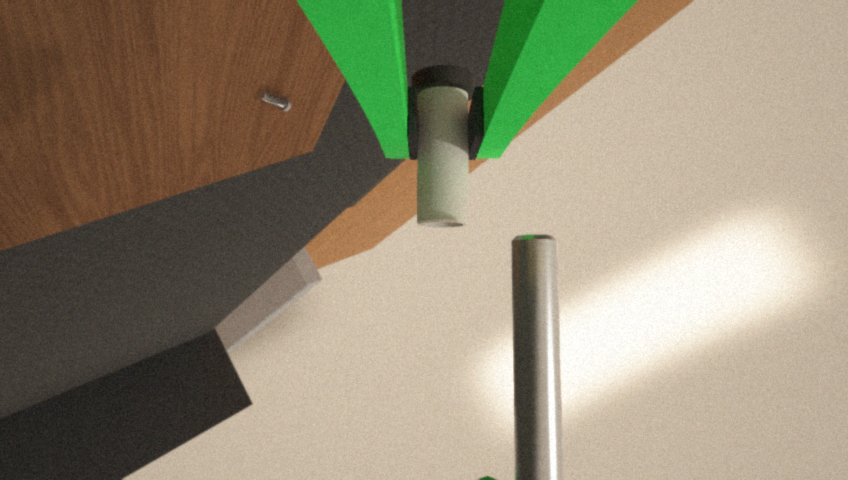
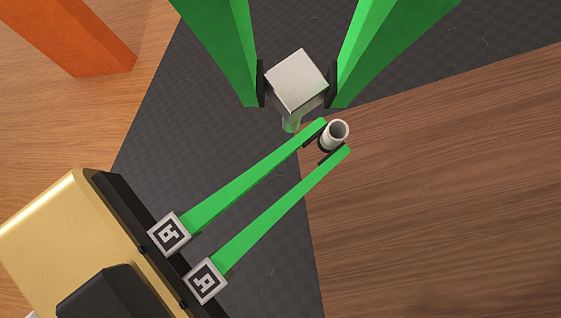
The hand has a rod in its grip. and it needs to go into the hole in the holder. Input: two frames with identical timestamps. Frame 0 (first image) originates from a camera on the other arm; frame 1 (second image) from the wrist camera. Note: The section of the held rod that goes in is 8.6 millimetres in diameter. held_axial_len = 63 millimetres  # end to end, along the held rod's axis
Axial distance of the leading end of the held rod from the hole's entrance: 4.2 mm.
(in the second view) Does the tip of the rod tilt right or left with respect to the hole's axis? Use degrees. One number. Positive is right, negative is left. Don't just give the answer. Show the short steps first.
Tip at (290, 124)
50 mm back along its center line: (294, 93)
If it were straight, that would be at (294, 93)
The difference has a component of 0.0 px right
At about 2.89 px/mm, that's 0.0 / 2.89 = 0.0 mm
Its back end leans asin(0.0 / 50) = 0° that way
So: 0
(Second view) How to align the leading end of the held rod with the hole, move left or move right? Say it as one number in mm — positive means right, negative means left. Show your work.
Tip at (290, 124), hole at (338, 130)
Gap along the axis ≈ 4.2 mm
Pushed straight in, it lands at (290, 126)
Its miss has a component of 47.6 px left
Scale that way ≈ 1.99 px/mm
Offset = 47.6 / 1.99 = 23.9 mm
So: 23.9
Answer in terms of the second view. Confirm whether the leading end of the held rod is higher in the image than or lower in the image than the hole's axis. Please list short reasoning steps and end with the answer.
Tip at (290, 124), hole at (338, 130)
Gap along the axis ≈ 4.2 mm
Pushed straight in, it lands at (290, 126)
Its miss has a component of 3.3 px up in the image
Scale that way ≈ 1.95 px/mm
Offset = 3.3 / 1.95 = 1.7 mm
So: higher
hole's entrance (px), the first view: (442, 224)
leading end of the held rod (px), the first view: (534, 236)
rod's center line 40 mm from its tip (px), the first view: (538, 458)
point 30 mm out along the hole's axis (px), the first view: (442, 362)
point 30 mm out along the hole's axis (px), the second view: (350, 115)
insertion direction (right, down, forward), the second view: [0.00, 0.14, 0.99]
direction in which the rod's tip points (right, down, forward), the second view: [0.00, 0.14, 0.99]
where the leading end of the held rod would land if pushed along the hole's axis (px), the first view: (533, 214)
